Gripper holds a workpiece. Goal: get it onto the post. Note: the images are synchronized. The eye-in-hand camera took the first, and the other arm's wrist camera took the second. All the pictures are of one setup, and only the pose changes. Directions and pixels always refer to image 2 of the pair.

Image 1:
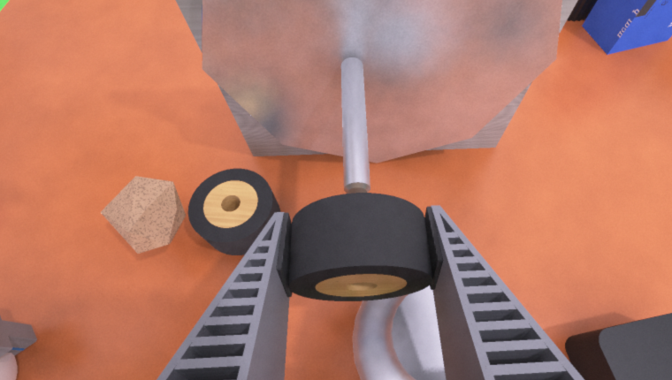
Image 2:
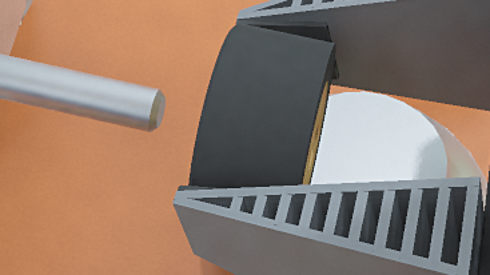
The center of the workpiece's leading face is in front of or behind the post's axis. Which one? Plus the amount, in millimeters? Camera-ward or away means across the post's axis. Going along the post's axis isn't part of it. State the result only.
0 mm

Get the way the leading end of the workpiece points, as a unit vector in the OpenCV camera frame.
[-0.97, -0.20, 0.13]

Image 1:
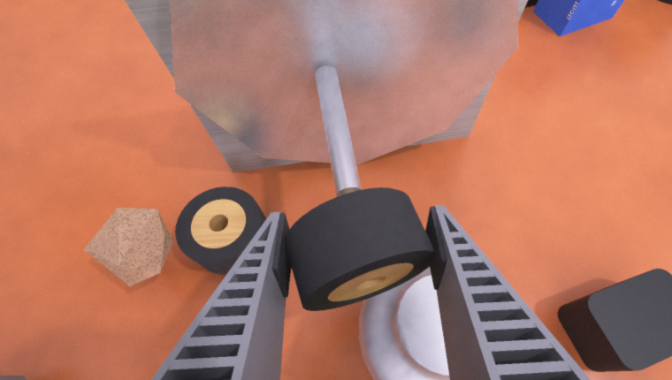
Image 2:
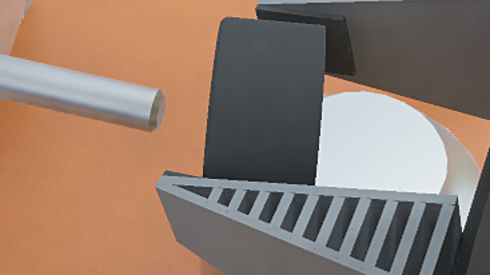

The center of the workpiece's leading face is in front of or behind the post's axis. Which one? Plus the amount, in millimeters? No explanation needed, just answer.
4 mm in front

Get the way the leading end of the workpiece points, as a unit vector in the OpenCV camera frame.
[-1.00, -0.09, 0.02]

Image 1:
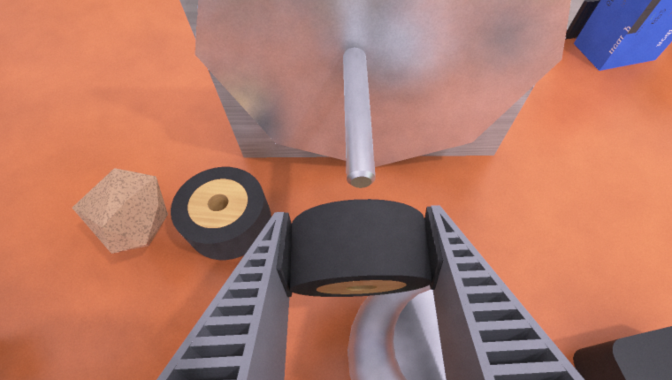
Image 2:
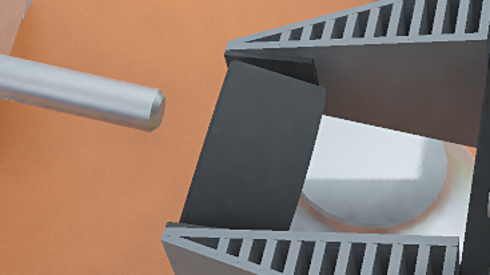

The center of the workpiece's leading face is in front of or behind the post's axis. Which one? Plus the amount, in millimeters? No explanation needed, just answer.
8 mm behind

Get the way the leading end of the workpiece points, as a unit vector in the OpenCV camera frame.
[-0.95, -0.30, 0.01]

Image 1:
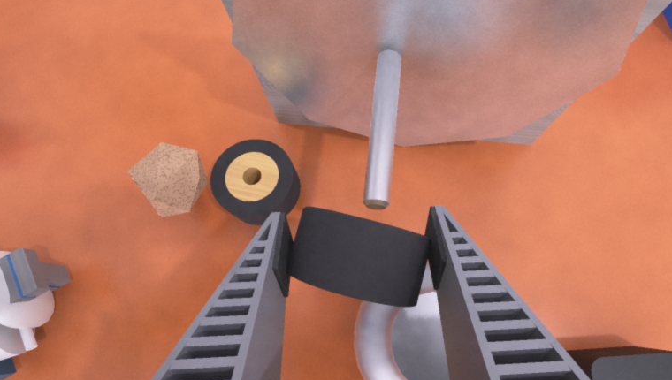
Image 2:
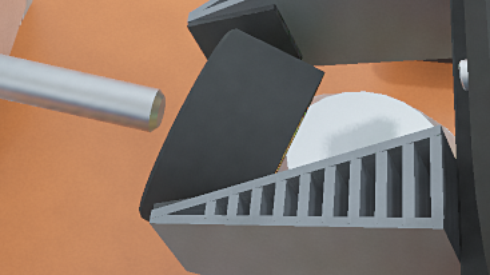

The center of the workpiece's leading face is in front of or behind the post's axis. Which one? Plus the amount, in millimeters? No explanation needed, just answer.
3 mm in front

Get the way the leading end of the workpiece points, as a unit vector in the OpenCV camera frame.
[-0.89, -0.44, 0.10]

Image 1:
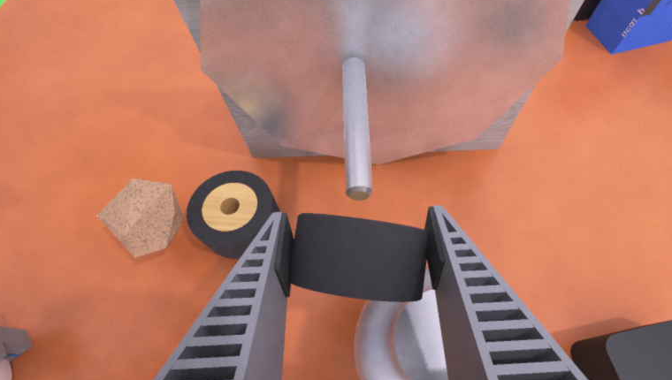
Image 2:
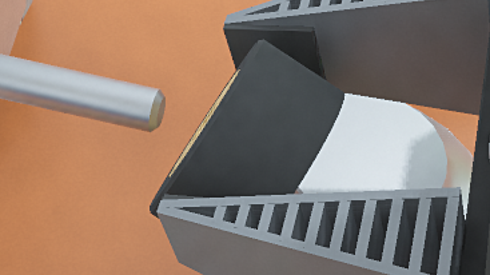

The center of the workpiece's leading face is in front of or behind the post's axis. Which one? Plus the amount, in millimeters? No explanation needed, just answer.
2 mm behind

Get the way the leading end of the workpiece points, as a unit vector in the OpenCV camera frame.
[-0.84, -0.55, -0.01]

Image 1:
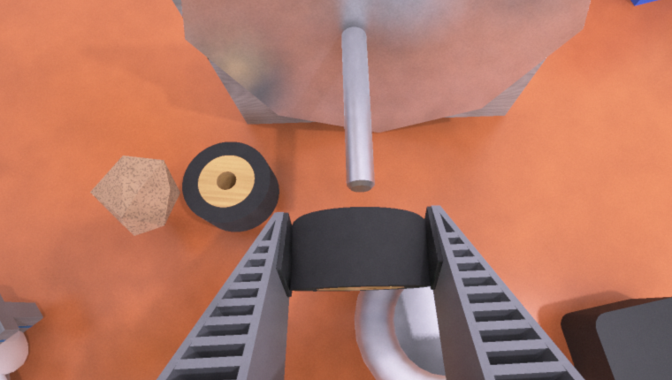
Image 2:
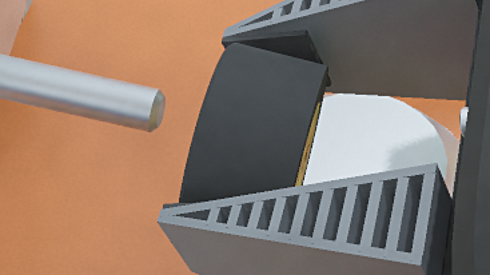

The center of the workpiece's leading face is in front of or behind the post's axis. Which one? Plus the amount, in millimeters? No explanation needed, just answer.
3 mm behind

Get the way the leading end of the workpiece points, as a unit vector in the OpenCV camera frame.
[-0.96, -0.24, 0.12]
